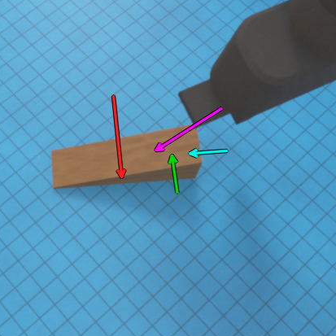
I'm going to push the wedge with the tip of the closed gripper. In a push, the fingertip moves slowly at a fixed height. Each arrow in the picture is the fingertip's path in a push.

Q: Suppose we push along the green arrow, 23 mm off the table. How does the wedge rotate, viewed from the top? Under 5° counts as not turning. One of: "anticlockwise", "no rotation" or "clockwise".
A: anticlockwise
